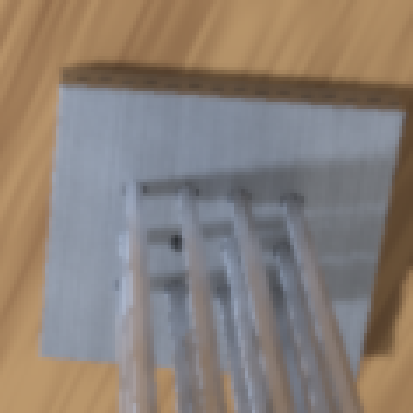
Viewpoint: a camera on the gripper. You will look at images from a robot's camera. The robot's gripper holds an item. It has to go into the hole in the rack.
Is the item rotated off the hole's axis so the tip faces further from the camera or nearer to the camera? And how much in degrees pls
Unclear from this view: somewhere between 9° nearer and 48° further. I'd look again from closer, or from another side.
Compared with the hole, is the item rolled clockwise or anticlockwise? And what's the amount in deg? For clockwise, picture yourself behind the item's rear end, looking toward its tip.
Unclear from this view: probably between 24° clockwise and 25° anticlockwise. I'd look again from closer, or from another side.
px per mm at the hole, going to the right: 6.3
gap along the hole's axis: 26.1 mm
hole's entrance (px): (181, 243)
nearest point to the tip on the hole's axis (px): (192, 343)
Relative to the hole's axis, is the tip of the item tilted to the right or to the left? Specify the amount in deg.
Unclear from this view: probably between 38° left and 12° right. A closer look or another angle would help.
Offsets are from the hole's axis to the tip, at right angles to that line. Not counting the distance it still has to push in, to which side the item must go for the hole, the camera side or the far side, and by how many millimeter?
To the far side, 1.1 mm.
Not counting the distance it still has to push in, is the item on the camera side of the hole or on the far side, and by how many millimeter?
On the camera side, 1.1 mm.
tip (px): (194, 336)
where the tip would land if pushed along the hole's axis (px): (182, 237)
